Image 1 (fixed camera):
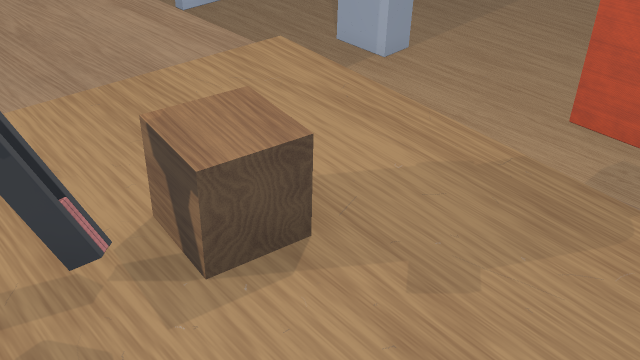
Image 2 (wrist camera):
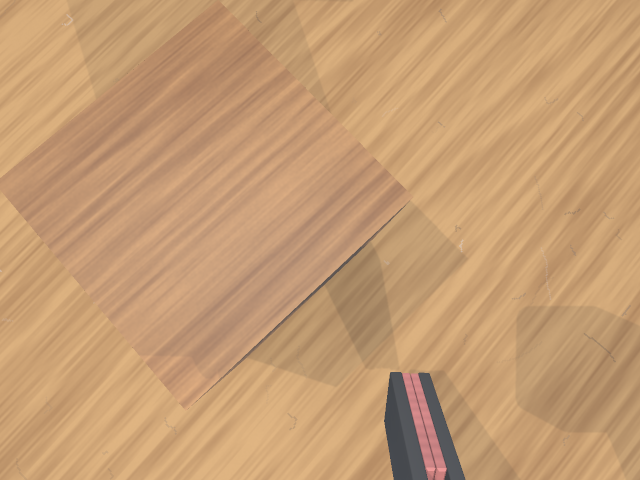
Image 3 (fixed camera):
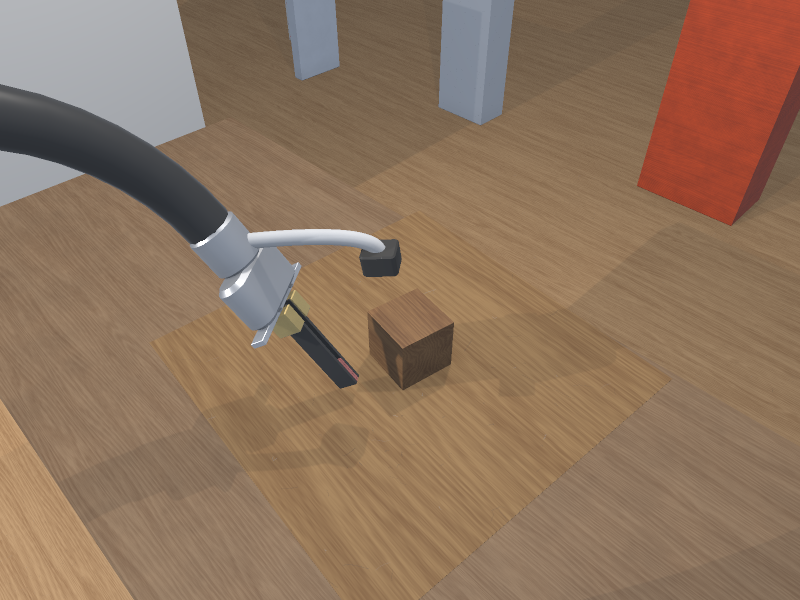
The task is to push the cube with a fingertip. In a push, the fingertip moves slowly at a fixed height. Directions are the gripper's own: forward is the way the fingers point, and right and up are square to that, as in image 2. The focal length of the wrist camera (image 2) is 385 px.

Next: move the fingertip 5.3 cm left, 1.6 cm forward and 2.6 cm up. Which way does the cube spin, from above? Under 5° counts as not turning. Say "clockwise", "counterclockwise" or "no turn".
clockwise
